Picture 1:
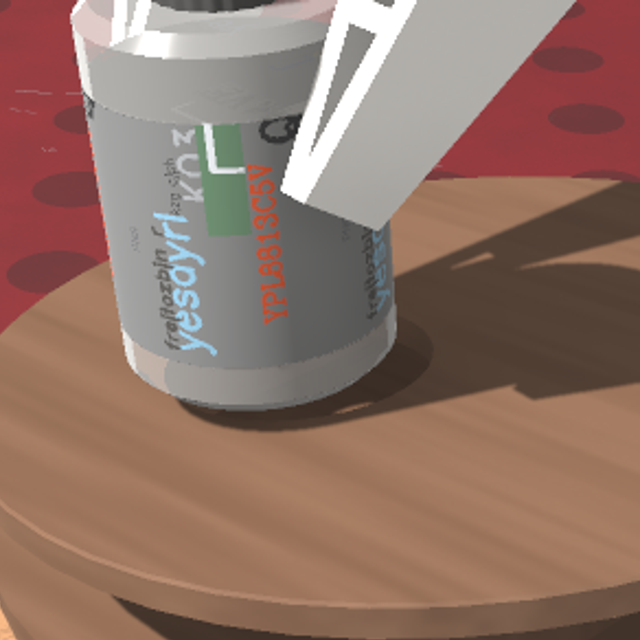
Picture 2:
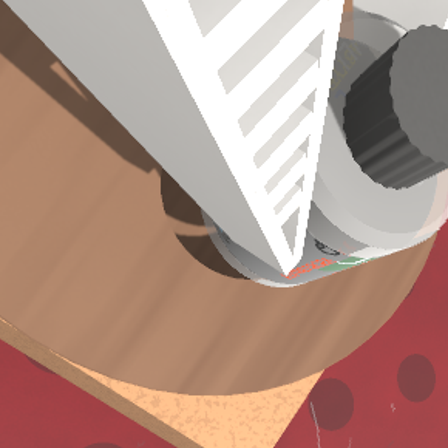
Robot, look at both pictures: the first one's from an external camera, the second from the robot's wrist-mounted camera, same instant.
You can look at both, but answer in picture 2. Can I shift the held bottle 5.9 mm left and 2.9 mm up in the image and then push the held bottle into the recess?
Not yet. Swing the held bottle's rear end 4 degrees left and 3 degrees down in the image, pivoting on its leading end. Then make that move, and guide it straight in.
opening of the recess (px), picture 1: [299, 359]
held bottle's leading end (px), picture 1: [263, 348]
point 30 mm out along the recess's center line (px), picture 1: [272, 139]
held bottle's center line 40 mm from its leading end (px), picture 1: [229, 46]
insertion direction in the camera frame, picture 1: [0.05, 0.86, 0.51]
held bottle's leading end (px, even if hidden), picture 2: [271, 210]
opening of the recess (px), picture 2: [241, 198]
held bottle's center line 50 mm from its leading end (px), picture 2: [402, 122]
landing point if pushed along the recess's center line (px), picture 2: [266, 214]
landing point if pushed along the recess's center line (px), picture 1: [267, 378]
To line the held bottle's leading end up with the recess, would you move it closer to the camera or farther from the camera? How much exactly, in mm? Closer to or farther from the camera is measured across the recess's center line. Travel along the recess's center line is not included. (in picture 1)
farther, 4.8 mm
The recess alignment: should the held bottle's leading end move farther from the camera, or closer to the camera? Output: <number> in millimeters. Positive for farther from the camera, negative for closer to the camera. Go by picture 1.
4.8
